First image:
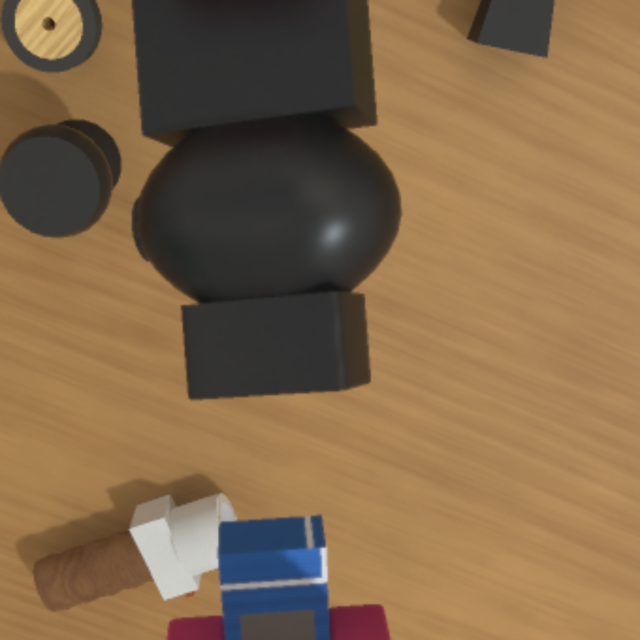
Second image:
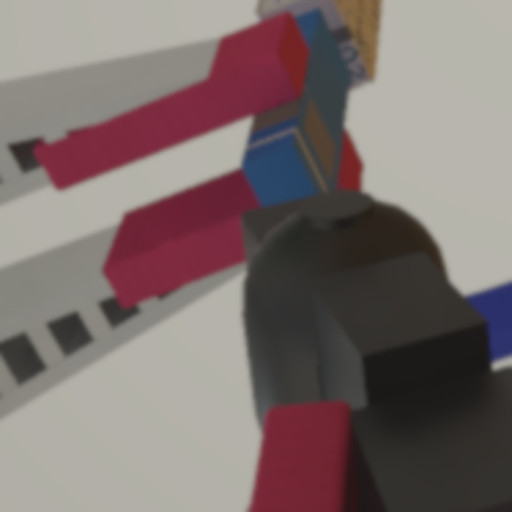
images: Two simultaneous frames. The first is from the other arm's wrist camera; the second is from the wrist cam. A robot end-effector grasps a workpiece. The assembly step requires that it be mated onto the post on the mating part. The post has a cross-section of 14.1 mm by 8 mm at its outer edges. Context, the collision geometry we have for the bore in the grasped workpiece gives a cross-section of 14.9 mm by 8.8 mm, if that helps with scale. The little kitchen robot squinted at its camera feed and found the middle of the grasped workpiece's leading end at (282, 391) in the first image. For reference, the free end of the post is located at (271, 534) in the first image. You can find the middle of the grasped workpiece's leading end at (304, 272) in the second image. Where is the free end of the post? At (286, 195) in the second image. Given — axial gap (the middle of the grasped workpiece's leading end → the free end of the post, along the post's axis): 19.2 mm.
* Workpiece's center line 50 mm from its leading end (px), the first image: (252, 6)
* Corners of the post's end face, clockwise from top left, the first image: (218, 522), (321, 514), (326, 547), (217, 554)
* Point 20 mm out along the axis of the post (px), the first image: (262, 397)
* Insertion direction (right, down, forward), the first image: [0.04, 0.93, 0.36]
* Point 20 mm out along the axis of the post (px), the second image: (272, 269)
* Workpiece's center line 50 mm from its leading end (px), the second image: (426, 449)
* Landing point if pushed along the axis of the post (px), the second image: (315, 201)
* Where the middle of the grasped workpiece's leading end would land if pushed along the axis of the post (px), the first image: (289, 519)
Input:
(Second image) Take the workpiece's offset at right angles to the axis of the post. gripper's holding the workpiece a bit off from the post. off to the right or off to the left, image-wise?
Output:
to the right
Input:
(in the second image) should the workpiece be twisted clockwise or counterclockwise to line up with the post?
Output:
counterclockwise
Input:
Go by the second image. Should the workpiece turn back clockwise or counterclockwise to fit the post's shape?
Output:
counterclockwise
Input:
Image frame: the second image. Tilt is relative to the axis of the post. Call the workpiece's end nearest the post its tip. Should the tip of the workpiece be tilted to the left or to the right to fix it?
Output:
The tip should be tilted to the right.
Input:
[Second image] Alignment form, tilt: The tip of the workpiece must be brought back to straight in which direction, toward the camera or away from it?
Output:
The tip must be brought back 13° toward the camera.
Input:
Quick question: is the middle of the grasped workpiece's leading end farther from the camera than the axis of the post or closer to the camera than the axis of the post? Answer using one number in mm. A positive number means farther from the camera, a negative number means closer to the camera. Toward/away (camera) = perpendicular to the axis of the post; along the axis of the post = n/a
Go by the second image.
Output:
0
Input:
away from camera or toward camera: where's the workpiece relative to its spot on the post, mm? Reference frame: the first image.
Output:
away from camera, 3 mm
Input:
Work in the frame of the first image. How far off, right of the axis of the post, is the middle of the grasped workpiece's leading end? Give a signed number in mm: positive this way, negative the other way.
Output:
3
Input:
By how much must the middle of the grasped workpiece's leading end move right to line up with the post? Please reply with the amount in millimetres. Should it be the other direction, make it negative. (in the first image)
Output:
-3
